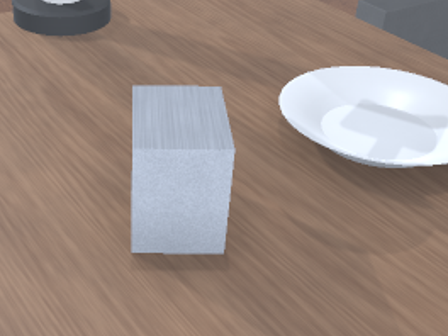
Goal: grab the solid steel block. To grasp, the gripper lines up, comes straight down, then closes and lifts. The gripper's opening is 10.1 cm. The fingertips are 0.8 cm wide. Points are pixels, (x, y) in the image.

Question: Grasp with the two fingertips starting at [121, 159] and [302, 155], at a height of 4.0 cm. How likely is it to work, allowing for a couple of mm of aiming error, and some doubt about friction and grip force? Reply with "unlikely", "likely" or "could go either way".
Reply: could go either way
